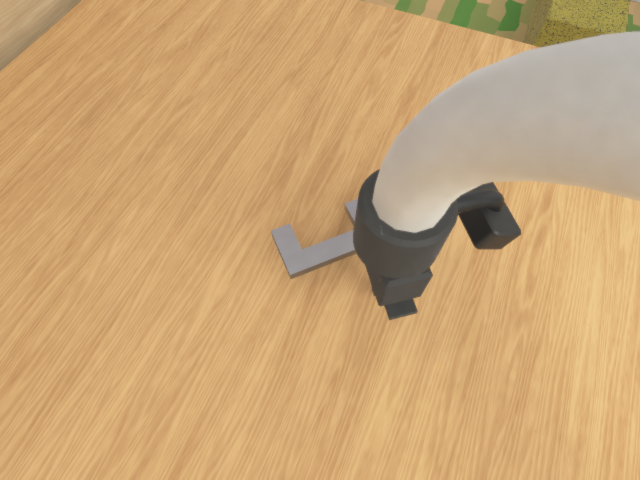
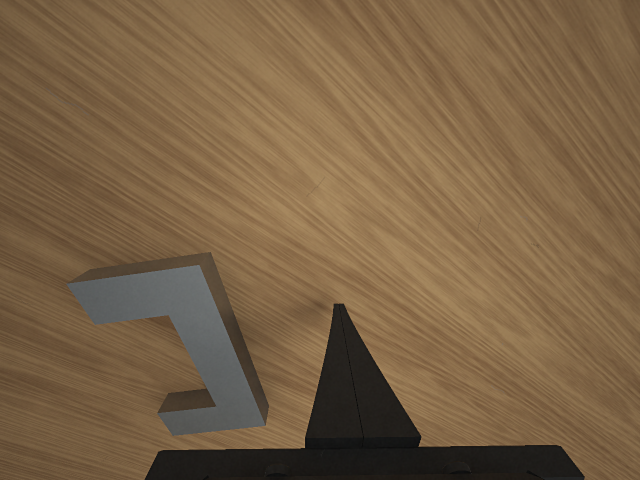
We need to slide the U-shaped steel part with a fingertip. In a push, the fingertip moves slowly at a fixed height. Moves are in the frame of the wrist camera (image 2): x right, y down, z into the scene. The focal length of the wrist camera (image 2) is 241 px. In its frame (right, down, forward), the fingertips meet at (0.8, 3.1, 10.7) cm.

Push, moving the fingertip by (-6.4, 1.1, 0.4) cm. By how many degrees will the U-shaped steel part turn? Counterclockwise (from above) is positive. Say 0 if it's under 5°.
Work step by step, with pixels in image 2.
The push goes from (338, 310) to (198, 332).
In image 2, it goes mostly left.
The center of mass is at (200, 356).
The push's line passes above the center of mass.
Pushing left, above the center of mass, turns it counterclockwise.
Answer: 13
